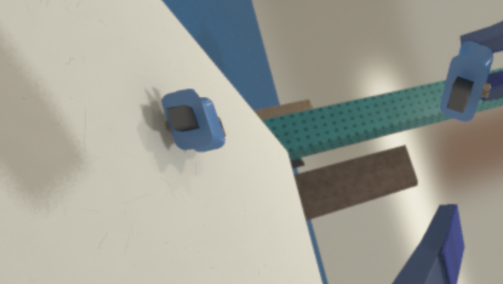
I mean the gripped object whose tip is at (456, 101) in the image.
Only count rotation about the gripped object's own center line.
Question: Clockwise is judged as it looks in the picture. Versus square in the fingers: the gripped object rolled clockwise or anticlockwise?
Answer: clockwise
